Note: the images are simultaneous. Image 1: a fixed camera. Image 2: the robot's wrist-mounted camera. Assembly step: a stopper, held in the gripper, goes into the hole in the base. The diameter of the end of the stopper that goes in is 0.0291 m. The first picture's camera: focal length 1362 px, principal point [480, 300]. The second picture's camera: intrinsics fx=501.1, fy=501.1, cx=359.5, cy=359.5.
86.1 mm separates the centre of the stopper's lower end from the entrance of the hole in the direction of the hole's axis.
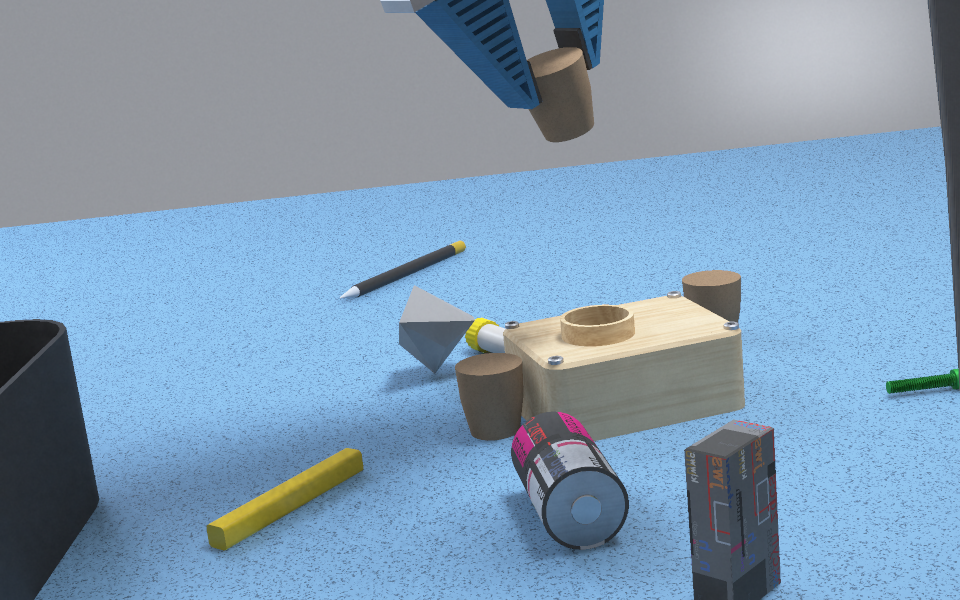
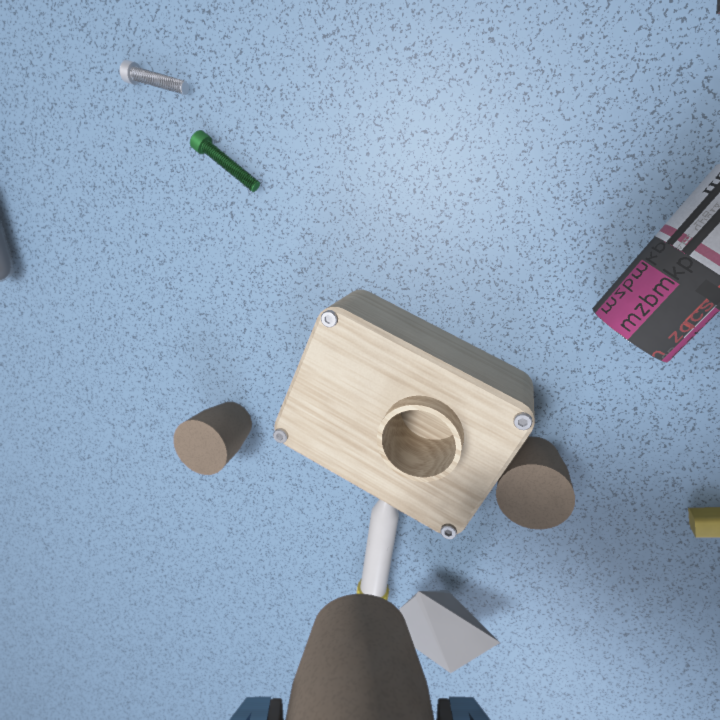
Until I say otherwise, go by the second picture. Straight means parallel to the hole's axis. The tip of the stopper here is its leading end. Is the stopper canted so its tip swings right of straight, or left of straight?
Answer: Left
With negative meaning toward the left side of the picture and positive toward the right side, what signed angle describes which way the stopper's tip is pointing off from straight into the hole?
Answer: -16°
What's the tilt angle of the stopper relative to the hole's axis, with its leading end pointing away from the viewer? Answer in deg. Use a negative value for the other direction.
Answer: 6
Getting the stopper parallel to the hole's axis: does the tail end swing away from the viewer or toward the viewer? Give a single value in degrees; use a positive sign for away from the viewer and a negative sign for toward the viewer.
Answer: 6
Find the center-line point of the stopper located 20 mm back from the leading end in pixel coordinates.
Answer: [359, 712]
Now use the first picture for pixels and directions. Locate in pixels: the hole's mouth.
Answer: [596, 315]
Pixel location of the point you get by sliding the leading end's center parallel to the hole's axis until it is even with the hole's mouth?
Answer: [585, 315]
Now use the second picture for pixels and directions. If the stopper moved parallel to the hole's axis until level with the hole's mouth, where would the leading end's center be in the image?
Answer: [424, 455]
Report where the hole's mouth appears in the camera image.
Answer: [417, 444]
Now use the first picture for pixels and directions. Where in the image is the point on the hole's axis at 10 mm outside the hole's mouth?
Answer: [595, 294]
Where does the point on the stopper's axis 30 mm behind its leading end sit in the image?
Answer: [550, 68]
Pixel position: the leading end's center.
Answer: [569, 130]
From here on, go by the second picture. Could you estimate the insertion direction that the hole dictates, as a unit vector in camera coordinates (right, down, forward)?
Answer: [0.30, -0.32, 0.90]
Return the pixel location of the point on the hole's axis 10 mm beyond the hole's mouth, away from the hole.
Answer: [412, 456]
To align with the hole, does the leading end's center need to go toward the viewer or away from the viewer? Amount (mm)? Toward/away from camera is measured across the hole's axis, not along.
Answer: toward, 3.8 mm
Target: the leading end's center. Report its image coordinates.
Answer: [359, 630]
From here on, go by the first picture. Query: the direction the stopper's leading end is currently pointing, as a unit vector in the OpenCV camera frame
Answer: [0.31, 0.84, 0.45]
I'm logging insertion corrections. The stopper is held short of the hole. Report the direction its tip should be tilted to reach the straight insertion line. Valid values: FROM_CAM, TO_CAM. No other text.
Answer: TO_CAM
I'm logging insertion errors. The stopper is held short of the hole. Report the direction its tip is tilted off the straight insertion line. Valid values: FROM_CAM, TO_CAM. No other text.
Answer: FROM_CAM
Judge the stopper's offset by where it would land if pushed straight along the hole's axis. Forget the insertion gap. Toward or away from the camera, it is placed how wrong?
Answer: Too far away from the camera
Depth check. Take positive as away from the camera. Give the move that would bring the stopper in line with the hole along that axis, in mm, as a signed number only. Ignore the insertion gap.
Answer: -1.5
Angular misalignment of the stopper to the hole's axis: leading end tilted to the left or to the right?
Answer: right
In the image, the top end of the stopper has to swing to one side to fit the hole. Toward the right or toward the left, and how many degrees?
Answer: Toward the right, 12°
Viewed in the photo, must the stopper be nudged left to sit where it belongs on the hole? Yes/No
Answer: No
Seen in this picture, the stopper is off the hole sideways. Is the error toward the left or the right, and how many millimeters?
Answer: Toward the left, 5.3 mm
